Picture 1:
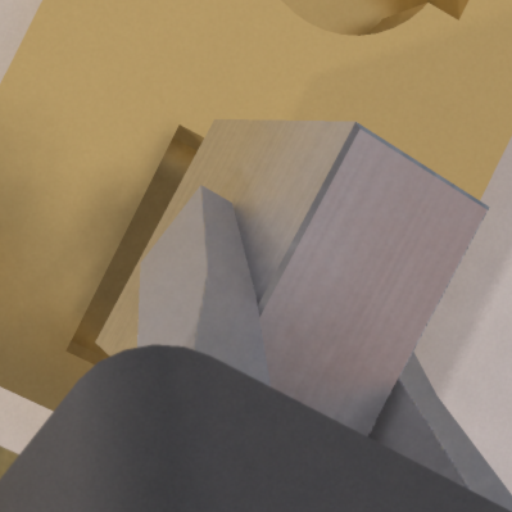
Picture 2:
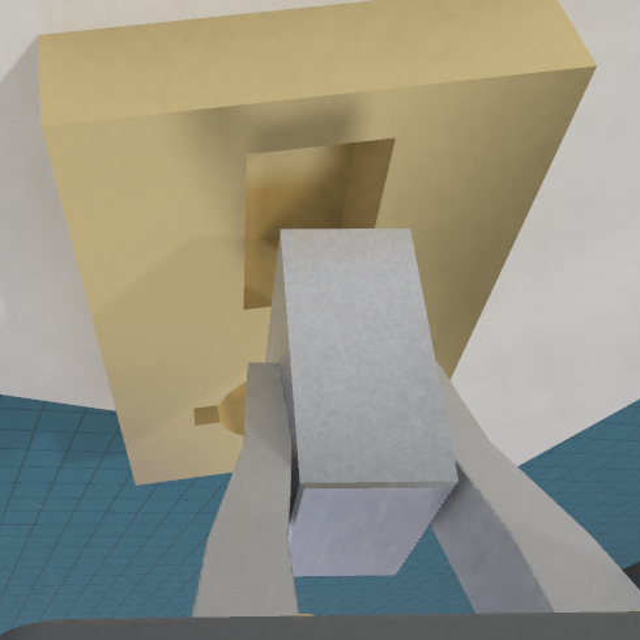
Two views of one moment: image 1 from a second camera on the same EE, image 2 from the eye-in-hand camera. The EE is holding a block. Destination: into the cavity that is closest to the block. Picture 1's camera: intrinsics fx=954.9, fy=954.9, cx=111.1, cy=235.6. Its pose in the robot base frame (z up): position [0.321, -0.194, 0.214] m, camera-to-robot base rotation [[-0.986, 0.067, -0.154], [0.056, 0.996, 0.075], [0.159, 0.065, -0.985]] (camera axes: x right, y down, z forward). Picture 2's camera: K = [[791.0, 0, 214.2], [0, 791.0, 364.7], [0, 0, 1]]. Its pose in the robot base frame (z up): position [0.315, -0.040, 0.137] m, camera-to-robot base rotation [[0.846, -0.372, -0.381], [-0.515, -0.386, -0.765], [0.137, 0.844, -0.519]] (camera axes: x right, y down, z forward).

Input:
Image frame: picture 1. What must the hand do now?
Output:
Tilt the block's rear end 6° left and 3° up in the image, pivoting on its leading end. Shift the block 3 mm down in the image. Then push it straight in.
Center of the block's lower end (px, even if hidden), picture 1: (207, 259)
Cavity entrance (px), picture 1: (185, 269)
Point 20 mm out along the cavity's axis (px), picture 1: (210, 280)
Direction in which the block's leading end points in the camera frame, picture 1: [-0.26, -0.12, 0.96]
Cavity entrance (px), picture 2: (310, 234)
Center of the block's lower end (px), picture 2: (328, 299)
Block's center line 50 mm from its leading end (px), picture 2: (354, 525)
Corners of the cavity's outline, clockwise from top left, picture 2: (246, 154), (395, 137), (359, 295), (243, 309)
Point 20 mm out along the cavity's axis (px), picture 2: (329, 307)
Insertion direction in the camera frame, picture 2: [-0.14, -0.84, 0.52]
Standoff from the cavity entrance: 16 mm
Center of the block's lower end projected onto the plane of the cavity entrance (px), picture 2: (313, 243)
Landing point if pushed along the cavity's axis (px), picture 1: (187, 252)
